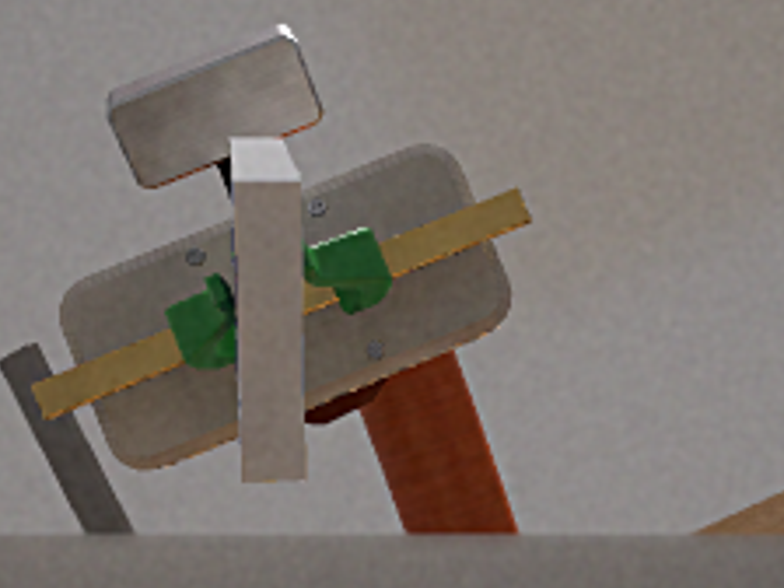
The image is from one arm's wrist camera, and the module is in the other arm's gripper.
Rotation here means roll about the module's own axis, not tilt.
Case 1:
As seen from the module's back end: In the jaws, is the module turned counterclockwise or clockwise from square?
counterclockwise
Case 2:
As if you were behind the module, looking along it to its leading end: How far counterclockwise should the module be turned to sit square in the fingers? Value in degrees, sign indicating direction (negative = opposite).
-21
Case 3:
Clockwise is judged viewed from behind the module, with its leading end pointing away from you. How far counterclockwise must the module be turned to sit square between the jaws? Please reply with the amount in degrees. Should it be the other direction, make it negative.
-21
